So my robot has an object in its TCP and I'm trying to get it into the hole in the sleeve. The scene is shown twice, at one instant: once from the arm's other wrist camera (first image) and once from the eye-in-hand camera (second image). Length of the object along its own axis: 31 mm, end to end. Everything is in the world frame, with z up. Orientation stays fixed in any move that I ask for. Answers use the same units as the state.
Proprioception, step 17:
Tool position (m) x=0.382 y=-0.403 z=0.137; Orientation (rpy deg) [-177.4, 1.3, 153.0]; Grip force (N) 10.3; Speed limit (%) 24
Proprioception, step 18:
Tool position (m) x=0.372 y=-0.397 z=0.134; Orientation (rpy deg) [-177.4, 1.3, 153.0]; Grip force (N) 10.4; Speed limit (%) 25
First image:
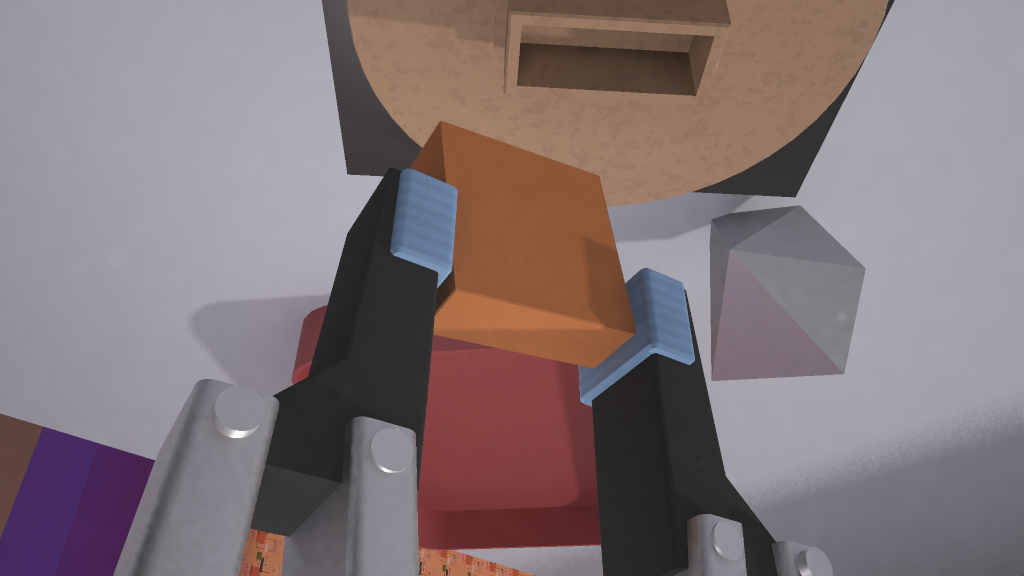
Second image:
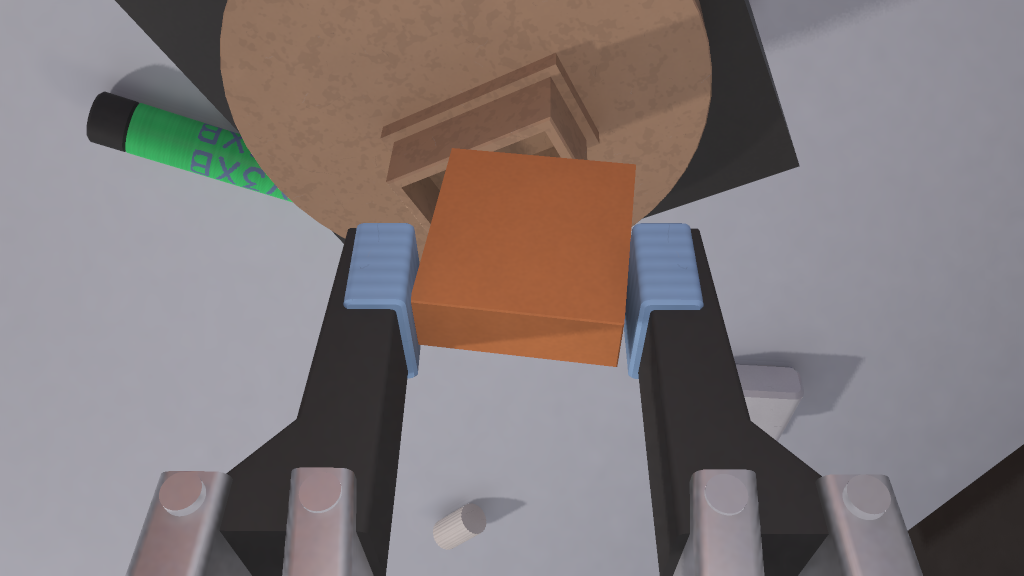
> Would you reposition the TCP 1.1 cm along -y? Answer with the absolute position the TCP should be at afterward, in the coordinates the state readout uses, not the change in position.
x=0.372 y=-0.408 z=0.134
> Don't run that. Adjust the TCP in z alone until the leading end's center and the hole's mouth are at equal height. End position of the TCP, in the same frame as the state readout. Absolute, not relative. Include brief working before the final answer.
Now at x=0.372 y=-0.397 z=0.134
Move by x=0.000 y=0.000 z=-0.017
x: 0.372 + 0.000 = 0.372
y: -0.397 + 0.000 = -0.397
z: 0.134 - 0.017 = 0.117
Answer: x=0.372 y=-0.397 z=0.117
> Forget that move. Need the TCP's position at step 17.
x=0.382 y=-0.403 z=0.137
